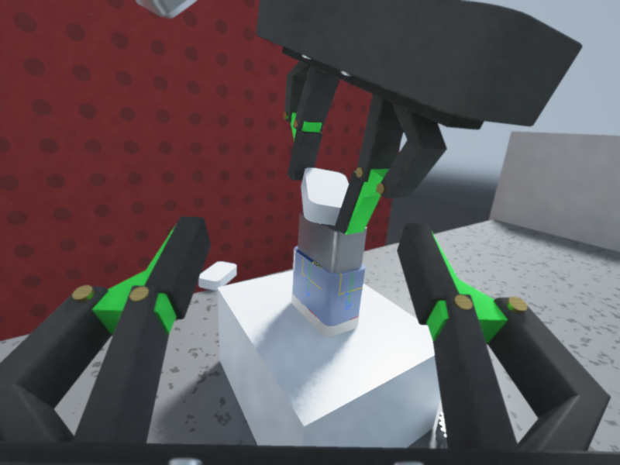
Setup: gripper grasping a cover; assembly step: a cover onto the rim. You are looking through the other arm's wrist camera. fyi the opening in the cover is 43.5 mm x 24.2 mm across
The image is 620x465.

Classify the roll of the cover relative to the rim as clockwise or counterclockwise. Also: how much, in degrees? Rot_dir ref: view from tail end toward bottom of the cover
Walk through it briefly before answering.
Across its bottom, its midline runs from (302, 200) to (345, 207)
Matched to the rim, that would run from (305, 205) to (341, 201)
So it's rolled about 26° clockwise
=> 26 degrees clockwise
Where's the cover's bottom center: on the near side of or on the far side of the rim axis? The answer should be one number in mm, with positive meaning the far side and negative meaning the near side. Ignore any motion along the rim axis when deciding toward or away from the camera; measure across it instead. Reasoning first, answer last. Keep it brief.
Bottom at (324, 203), rim at (331, 219)
Gap along the axis ≈ 7.9 mm
Pushed straight on, it lands at (323, 215)
Its miss has a component of 3.5 px to the far side
Scale that way ≈ 0.45 px/mm
Offset = 3.5 / 0.45 = 7.8 mm
=> 7.8
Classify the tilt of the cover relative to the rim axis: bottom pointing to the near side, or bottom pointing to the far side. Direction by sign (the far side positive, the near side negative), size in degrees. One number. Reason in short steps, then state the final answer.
If it were straight, the cover would be seen about 76° from end-on
It's seen about 62° from end-on
Its tail end leans 76 - 62 = 14° to the near side, so its bottom points to the far side
=> 14
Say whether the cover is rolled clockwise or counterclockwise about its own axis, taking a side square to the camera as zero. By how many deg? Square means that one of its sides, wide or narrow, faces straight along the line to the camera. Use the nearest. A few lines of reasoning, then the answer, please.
Across its bottom, its midline runs from (302, 200) to (345, 207)
Square to the camera, that would run from (302, 197) to (345, 209)
So it's rolled about 14° counterclockwise
=> 14 degrees counterclockwise
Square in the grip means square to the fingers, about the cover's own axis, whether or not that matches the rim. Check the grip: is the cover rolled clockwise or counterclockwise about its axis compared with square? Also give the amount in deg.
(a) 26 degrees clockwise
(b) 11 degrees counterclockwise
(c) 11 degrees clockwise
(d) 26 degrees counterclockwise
a
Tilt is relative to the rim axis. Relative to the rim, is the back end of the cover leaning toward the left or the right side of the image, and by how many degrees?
Toward the right side, 10 degrees
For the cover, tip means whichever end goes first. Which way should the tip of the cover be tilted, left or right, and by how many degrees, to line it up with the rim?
Right, 10 degrees
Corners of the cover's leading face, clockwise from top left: (300, 182), (339, 189), (352, 228), (304, 221)
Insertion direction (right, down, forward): [-0.06, 0.95, 0.30]
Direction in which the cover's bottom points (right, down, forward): [-0.22, 0.82, 0.53]
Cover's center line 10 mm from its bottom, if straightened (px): (325, 187)
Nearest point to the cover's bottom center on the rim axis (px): (332, 207)
